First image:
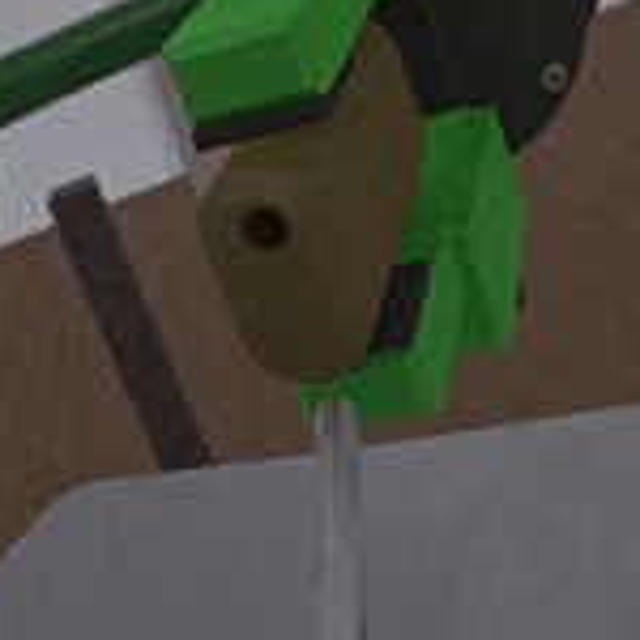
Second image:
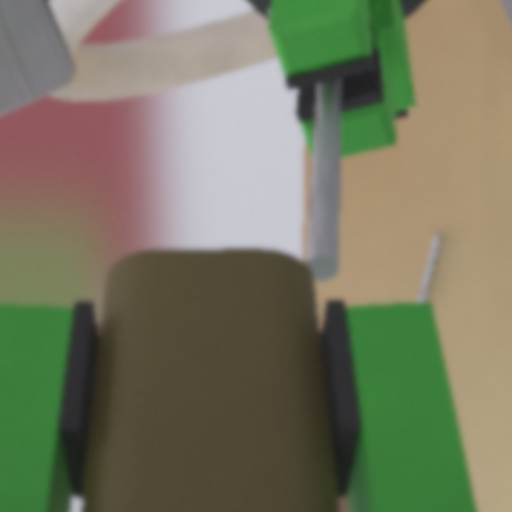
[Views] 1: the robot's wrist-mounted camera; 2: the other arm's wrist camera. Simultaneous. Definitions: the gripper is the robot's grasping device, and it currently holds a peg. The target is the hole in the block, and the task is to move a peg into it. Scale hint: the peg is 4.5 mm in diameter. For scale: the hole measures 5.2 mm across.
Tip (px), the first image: [337, 413]
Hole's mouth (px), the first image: [264, 230]
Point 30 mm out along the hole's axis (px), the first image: [190, 378]
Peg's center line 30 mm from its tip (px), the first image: [340, 608]
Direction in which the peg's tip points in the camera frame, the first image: [0.01, -0.44, 0.90]
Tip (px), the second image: [322, 268]
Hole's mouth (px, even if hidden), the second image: [155, 278]
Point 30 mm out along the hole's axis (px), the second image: [163, 135]
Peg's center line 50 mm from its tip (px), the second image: [329, 93]
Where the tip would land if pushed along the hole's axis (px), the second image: [323, 280]
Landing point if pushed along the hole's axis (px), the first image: [340, 403]

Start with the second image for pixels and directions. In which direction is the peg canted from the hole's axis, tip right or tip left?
Left

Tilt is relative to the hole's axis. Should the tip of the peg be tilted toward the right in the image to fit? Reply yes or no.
yes

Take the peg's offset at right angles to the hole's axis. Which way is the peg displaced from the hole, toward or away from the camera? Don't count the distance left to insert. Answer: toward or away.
away

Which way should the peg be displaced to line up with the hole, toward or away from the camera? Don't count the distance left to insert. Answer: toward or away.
toward

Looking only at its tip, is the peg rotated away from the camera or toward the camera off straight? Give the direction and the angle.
Toward the camera, 9°

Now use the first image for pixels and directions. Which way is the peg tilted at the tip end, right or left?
Left

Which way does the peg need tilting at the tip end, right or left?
Right
